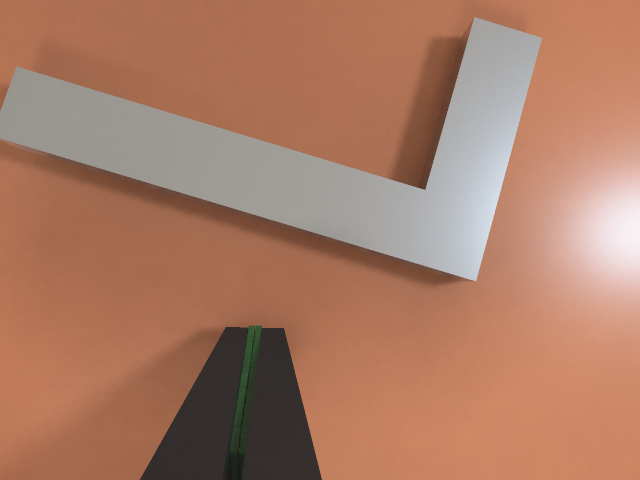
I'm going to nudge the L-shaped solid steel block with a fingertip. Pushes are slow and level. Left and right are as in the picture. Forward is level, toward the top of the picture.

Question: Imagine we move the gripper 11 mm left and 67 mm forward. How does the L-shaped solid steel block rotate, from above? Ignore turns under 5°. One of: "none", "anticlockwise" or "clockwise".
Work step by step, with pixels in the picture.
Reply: The push goes from (255, 346) to (215, 77).
In the picture, it goes mostly up.
The center of mass is at (312, 161).
The push's line passes left of the center of mass.
Pushing up, left of the center of mass, turns it clockwise.
Answer: clockwise

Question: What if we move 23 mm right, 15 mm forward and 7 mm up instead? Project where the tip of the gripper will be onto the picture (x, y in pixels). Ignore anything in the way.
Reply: (351, 284)
